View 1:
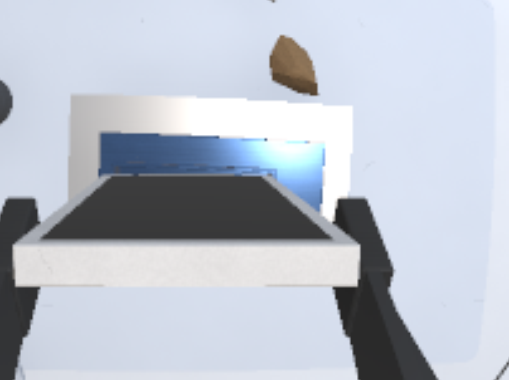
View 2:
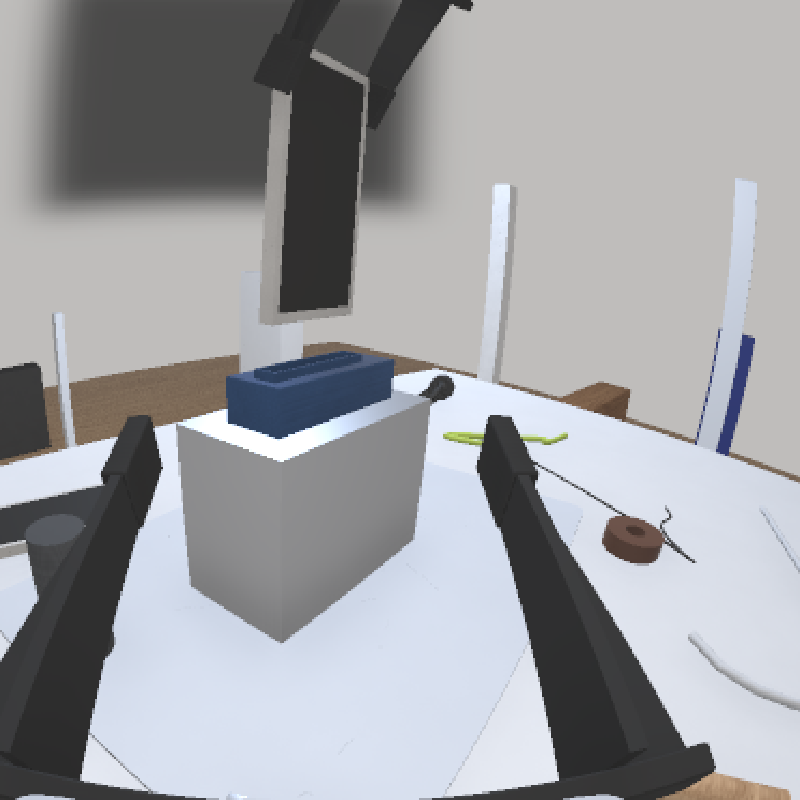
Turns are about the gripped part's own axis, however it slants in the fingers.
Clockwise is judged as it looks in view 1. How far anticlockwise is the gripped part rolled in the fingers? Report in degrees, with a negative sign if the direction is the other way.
0
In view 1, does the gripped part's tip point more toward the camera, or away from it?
away
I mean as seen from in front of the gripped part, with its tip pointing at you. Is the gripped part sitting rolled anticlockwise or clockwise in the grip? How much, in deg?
0 deg
